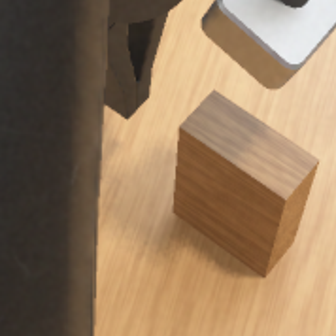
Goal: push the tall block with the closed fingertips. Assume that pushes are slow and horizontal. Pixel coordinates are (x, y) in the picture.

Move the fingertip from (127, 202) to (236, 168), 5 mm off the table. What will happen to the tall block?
It slides, and turns clockwise by about 50° (seen from above).
